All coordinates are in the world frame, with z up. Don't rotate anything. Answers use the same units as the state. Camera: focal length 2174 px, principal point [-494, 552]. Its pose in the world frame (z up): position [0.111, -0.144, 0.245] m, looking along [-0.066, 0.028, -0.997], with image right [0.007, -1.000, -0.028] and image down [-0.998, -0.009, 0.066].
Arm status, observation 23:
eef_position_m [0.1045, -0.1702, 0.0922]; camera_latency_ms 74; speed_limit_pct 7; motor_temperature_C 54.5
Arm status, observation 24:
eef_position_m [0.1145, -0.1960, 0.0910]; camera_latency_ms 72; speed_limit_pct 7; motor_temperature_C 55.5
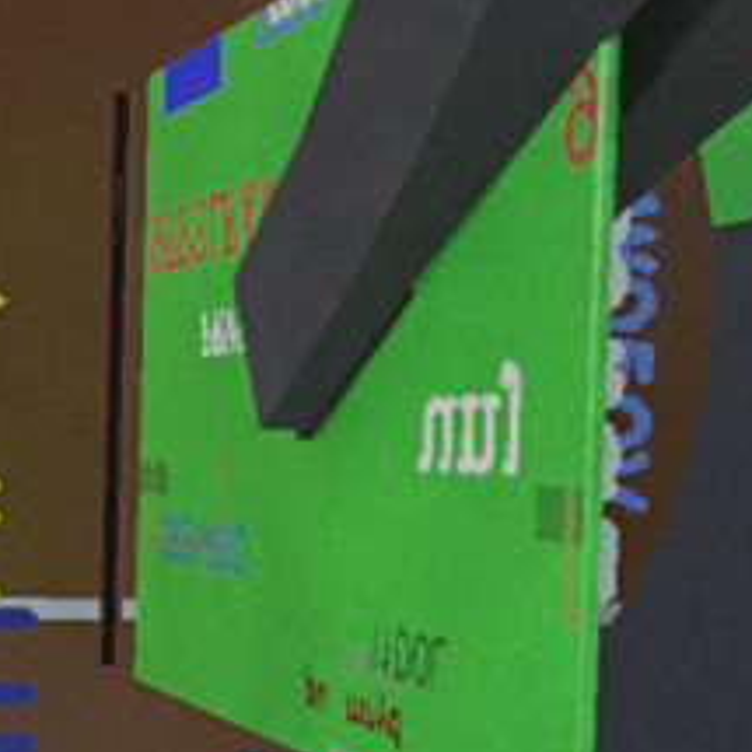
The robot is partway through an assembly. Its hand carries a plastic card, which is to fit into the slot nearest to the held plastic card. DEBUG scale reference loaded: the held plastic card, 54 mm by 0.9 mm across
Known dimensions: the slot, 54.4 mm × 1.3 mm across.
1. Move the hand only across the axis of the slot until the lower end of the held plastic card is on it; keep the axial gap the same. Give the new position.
[0.1144, -0.1960, 0.0910]

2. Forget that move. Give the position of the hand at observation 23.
[0.1045, -0.1702, 0.0922]

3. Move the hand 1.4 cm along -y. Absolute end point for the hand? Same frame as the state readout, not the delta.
[0.1145, -0.2100, 0.0910]
